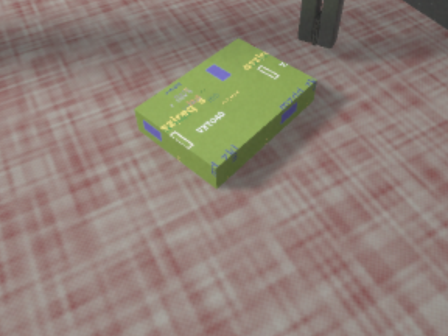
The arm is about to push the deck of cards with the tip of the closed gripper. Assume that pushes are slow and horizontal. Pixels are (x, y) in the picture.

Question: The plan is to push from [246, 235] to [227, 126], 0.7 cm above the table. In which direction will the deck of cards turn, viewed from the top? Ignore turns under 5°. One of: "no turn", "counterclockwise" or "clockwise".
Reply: clockwise
